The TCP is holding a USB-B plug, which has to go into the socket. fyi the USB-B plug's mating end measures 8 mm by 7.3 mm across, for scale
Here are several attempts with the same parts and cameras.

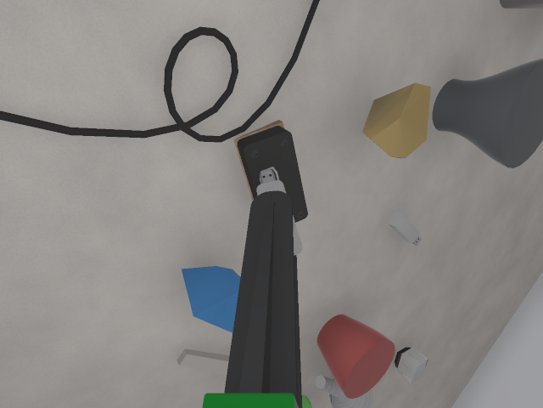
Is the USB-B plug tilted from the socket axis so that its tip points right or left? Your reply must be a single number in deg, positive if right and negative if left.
+10

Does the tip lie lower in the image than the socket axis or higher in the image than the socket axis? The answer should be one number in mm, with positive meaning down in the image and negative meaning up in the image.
-2.5

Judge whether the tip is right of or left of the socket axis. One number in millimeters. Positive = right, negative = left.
-2.2
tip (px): [266, 174]

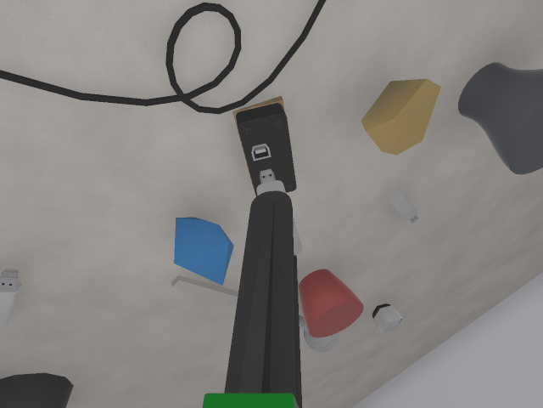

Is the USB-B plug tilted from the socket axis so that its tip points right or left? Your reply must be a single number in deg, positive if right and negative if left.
0

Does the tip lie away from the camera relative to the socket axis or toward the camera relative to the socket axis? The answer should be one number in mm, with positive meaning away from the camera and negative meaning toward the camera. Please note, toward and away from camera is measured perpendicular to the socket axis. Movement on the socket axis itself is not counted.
0.0

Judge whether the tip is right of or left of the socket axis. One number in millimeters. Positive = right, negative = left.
0.0
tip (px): [266, 174]

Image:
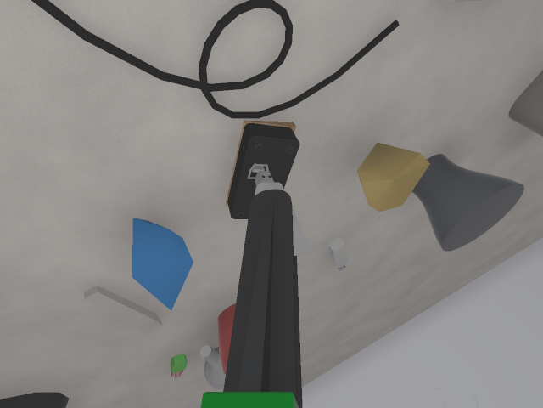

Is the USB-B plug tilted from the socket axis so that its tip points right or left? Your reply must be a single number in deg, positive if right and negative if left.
-1

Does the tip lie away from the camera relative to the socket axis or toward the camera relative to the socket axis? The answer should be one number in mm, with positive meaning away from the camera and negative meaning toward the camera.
+1.6

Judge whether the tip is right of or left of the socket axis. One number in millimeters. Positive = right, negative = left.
+1.2
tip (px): [262, 176]

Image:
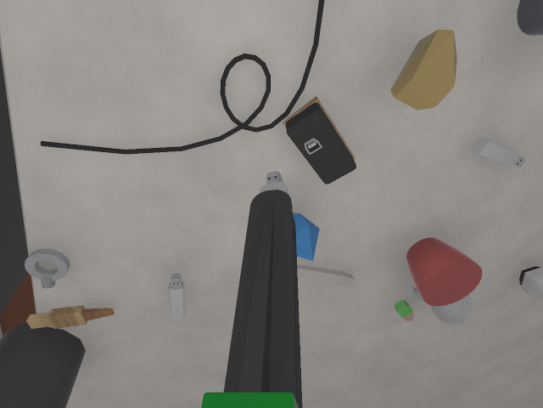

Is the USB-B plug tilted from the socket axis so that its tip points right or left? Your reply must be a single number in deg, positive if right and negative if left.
+1

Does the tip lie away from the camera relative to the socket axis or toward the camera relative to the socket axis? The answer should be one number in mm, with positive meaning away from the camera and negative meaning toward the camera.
-18.5

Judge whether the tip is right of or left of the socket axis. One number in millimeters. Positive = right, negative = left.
-26.4
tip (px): [274, 177]

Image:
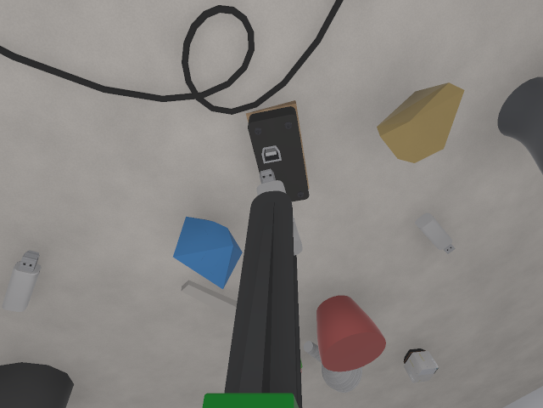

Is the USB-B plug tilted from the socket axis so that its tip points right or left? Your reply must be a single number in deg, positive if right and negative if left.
-9

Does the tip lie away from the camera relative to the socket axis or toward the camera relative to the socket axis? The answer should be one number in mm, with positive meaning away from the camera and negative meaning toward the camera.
+2.1

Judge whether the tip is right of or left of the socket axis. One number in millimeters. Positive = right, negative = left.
-2.5
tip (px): [266, 174]
